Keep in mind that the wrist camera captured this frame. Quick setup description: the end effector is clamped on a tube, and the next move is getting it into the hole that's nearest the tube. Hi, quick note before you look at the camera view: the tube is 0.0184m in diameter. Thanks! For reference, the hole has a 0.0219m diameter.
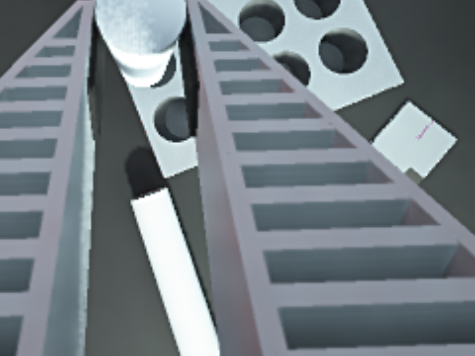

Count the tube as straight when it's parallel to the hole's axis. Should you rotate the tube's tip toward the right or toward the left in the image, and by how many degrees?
Toward the right, 9°

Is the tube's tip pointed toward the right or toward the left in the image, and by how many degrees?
Toward the left, 9°

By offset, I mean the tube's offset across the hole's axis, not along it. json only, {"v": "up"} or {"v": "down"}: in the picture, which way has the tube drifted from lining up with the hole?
{"v": "down"}

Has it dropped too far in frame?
Yes
